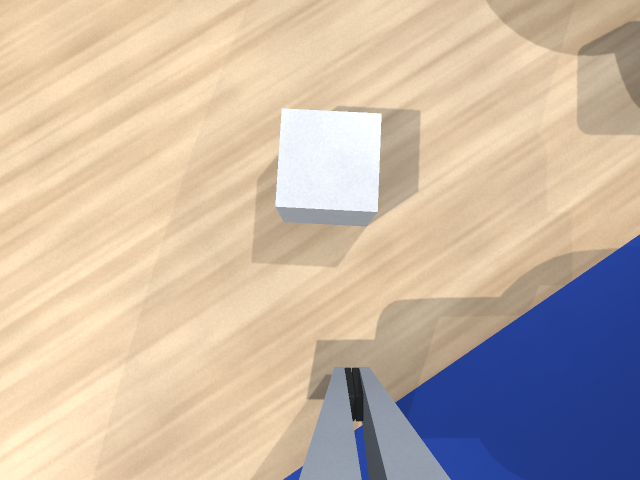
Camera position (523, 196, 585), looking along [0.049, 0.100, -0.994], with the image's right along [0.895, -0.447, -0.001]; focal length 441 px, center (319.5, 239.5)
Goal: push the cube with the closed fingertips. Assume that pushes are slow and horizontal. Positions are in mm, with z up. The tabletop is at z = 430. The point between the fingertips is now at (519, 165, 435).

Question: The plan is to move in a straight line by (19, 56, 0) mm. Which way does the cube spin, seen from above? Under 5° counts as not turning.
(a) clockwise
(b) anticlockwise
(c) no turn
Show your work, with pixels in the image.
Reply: The push goes from (351, 379) to (328, 204).
In the image, it goes mostly up.
The center of mass is at (328, 172). Projected to the push's height, it's at (327, 180).
The push's line passes through the center of mass.
Pushing up, through the center of mass, slides it with almost no turn.
Answer: c

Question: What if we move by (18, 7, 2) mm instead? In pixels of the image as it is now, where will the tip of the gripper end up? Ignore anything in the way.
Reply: (389, 336)
